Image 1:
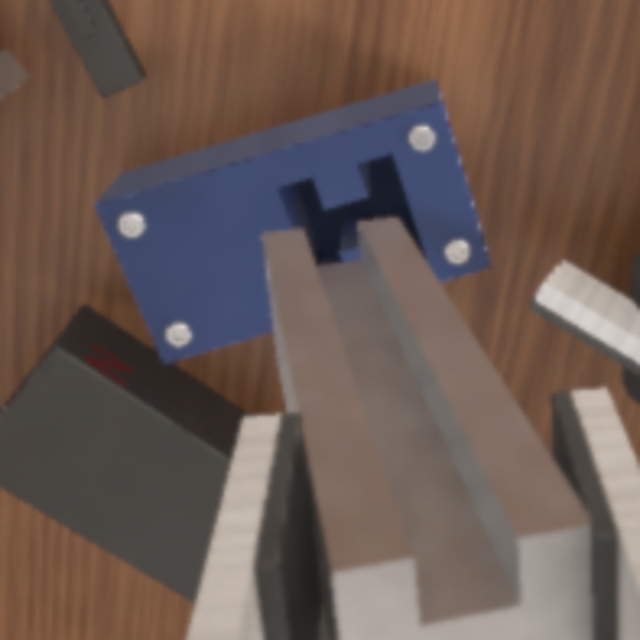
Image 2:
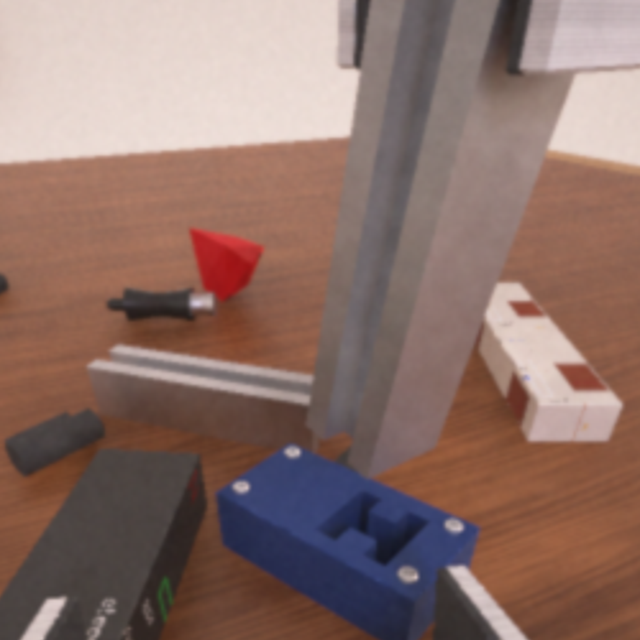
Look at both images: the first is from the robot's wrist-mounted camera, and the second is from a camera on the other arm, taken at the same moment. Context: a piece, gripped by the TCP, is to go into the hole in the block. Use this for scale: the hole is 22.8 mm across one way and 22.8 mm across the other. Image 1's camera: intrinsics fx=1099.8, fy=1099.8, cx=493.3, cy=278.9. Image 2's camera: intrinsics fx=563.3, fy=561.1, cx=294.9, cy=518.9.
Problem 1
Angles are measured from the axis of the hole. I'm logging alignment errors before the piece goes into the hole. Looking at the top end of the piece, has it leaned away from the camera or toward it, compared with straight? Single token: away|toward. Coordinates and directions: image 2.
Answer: toward

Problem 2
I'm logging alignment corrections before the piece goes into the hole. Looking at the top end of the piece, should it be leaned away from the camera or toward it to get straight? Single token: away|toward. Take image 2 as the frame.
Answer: away

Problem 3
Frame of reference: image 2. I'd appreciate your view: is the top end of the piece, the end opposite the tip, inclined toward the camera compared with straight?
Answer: Yes

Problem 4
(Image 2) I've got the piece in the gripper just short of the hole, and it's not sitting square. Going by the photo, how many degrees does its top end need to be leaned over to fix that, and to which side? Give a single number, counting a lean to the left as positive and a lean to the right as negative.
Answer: 8°

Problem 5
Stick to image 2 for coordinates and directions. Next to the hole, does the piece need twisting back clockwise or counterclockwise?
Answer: counterclockwise

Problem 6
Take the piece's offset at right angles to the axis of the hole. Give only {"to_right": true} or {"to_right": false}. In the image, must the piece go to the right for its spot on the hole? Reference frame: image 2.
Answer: {"to_right": true}

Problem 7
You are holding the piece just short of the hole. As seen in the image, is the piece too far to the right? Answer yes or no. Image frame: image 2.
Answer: No
